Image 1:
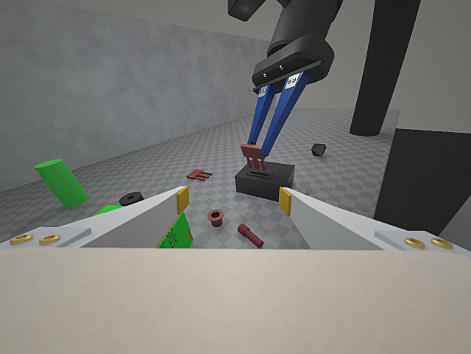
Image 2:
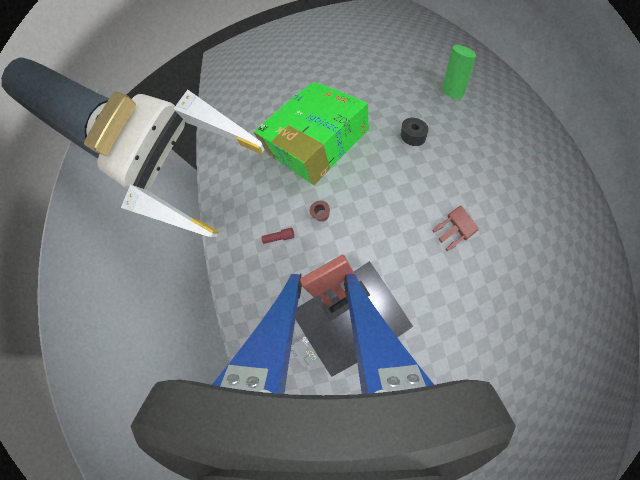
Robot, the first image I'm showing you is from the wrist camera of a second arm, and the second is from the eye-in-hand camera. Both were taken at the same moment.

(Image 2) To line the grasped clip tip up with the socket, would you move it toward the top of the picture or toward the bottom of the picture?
down
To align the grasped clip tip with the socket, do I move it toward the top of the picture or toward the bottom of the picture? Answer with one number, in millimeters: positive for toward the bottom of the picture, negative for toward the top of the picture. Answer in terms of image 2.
4.2
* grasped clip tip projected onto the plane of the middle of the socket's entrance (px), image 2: [344, 296]
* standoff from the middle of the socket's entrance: 12.3 mm
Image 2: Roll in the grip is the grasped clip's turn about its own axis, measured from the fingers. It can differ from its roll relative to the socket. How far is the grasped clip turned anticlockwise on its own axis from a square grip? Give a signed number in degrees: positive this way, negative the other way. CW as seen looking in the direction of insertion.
22.5
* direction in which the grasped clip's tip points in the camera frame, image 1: [0.28, 0.61, 0.74]
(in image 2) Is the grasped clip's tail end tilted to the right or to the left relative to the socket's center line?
left
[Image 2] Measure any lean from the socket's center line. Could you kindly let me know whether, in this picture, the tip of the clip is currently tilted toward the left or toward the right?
The tip is tilted toward the right.
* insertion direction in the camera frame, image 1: [0.09, 0.86, 0.50]
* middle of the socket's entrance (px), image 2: [345, 300]
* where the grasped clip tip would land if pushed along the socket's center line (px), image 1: [257, 174]
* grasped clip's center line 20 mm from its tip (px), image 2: [335, 286]
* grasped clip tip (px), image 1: [257, 168]
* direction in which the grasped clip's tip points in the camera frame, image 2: [0.35, 0.53, 0.77]
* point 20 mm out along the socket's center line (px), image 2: [343, 300]
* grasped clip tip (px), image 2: [342, 295]
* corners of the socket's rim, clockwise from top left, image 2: [328, 308], [359, 288], [362, 293], [331, 313]
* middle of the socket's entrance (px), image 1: [259, 173]
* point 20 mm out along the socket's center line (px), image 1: [258, 163]
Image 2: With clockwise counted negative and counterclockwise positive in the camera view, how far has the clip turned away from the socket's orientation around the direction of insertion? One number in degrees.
-4.0°
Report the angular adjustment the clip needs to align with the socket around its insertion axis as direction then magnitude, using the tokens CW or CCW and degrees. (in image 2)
CCW 4.0
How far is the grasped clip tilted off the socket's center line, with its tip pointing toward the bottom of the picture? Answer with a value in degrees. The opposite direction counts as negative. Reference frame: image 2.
19.3
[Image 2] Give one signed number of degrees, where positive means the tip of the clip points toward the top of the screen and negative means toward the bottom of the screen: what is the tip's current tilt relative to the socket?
-19.3
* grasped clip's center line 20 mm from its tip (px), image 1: [255, 160]
